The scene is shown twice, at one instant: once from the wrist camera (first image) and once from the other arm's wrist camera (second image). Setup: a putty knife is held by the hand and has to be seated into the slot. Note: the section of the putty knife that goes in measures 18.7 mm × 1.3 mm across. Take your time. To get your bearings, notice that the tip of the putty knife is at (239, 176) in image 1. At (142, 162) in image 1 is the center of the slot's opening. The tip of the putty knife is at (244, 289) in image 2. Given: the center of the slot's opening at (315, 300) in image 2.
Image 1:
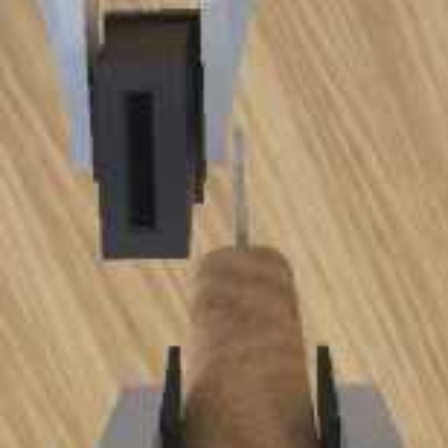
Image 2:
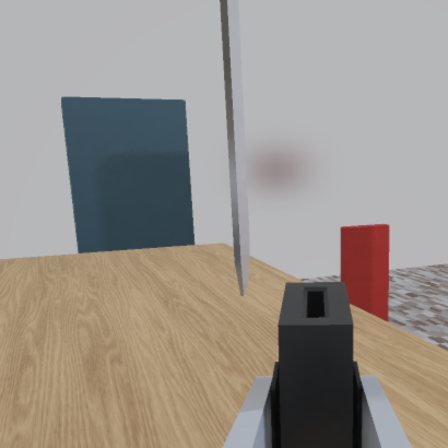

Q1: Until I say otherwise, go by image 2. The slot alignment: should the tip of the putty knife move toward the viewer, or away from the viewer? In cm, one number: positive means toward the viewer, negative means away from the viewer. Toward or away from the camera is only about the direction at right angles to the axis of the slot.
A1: 0.29
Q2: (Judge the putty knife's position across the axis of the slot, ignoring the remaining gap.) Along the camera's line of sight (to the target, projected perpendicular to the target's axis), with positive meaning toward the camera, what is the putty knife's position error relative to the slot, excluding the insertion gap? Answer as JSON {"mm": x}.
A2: {"mm": -2.9}
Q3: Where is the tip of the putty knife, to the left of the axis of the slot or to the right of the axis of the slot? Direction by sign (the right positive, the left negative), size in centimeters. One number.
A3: -1.47
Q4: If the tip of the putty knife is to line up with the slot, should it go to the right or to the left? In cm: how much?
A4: 1.47 cm right
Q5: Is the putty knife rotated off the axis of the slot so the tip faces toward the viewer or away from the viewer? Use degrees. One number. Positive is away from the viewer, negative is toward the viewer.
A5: 1
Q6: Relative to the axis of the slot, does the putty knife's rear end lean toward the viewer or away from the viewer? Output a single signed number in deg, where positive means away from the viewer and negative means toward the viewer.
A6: -1
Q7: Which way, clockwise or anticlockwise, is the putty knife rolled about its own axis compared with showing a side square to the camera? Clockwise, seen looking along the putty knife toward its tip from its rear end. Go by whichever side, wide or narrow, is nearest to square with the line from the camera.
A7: Clockwise
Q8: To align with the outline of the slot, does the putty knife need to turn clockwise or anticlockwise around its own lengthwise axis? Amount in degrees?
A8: 1° clockwise
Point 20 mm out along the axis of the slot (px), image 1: (133, 197)
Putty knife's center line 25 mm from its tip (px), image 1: (240, 220)
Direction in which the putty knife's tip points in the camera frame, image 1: [0.02, -0.26, 0.97]
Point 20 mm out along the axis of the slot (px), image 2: (314, 204)
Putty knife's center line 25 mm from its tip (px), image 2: (238, 167)
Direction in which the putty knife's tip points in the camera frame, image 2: [0.01, 0.96, 0.28]
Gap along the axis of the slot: 0.20 cm
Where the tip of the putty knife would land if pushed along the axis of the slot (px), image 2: (245, 298)
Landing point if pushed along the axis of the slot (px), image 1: (239, 172)
